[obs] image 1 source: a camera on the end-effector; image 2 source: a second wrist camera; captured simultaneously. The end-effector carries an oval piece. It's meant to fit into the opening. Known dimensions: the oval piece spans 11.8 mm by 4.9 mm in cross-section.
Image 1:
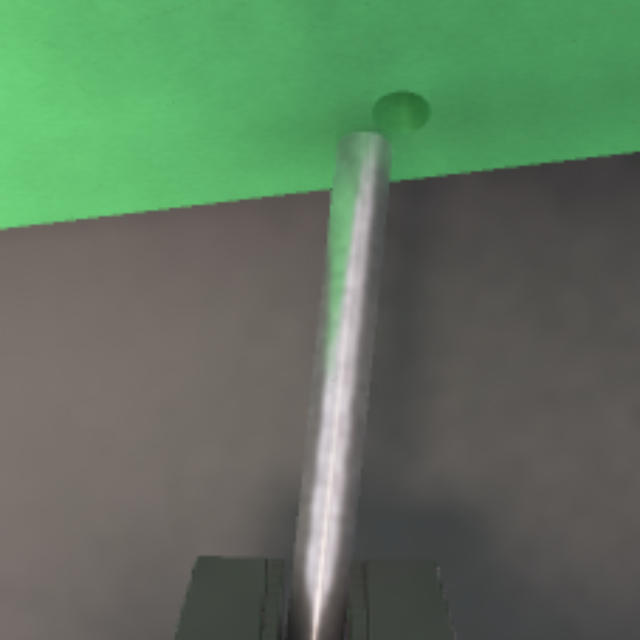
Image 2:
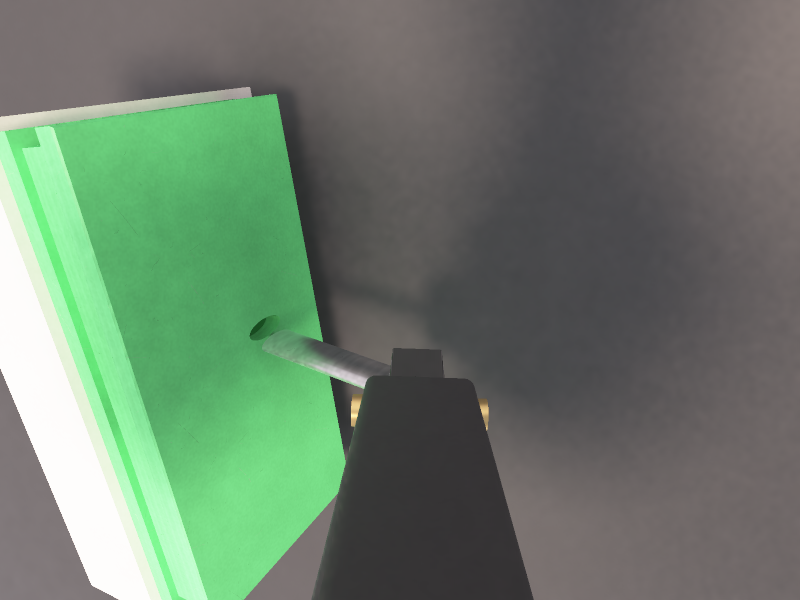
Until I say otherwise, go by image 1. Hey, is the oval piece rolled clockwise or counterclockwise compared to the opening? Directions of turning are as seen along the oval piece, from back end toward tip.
clockwise

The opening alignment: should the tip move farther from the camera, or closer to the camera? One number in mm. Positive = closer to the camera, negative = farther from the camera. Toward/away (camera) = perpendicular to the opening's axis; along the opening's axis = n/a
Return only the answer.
0

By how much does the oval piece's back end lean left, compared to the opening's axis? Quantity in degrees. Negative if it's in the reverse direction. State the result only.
11

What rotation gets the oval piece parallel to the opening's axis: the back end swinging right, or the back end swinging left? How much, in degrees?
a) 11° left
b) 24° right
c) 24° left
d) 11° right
d

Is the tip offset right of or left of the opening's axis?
left

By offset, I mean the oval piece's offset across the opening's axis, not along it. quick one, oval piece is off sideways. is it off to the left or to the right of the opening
to the left
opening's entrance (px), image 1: [401, 113]
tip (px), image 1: [364, 150]
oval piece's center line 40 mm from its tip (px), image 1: [318, 607]
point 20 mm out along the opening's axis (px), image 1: [424, 336]
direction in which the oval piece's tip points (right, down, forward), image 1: [0.10, -0.99, 0.14]
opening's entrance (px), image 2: [265, 327]
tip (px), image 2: [276, 340]
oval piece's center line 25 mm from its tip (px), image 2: [355, 369]
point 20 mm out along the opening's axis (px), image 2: [325, 335]
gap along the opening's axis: 3 mm
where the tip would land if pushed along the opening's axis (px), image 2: [268, 339]
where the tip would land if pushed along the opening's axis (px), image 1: [361, 119]

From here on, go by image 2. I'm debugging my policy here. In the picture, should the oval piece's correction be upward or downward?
Upward

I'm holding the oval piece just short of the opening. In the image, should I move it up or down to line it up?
up
